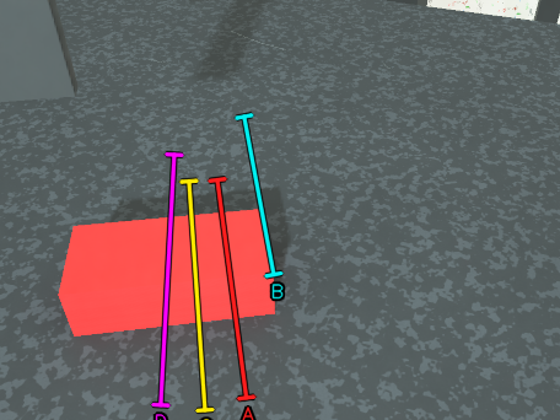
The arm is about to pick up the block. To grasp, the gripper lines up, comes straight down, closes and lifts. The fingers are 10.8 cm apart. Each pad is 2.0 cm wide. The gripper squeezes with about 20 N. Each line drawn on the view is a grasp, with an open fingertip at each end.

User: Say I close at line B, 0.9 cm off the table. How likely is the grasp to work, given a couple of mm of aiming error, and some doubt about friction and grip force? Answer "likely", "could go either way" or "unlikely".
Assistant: unlikely
